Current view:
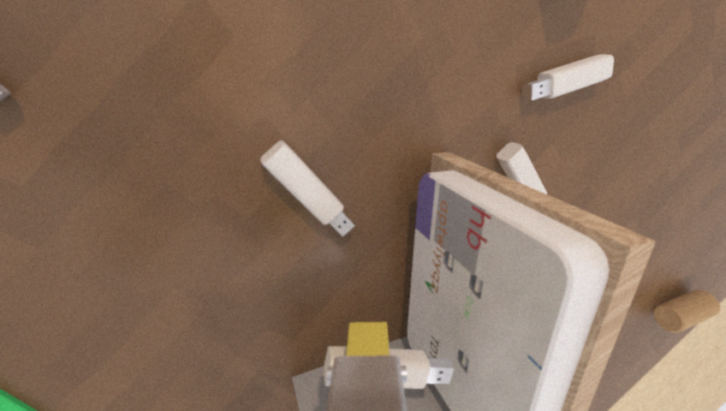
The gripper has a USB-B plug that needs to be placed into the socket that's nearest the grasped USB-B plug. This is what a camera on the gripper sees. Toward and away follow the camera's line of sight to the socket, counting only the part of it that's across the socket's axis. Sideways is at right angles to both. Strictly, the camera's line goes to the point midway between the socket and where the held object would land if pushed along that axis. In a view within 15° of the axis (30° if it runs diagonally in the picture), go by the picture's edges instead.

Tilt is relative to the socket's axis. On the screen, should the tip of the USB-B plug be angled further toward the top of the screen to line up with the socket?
Yes
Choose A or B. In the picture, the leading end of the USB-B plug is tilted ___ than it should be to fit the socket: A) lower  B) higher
A
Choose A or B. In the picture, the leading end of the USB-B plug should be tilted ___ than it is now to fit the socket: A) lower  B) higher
B
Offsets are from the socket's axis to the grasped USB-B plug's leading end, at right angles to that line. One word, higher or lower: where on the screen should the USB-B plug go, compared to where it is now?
higher
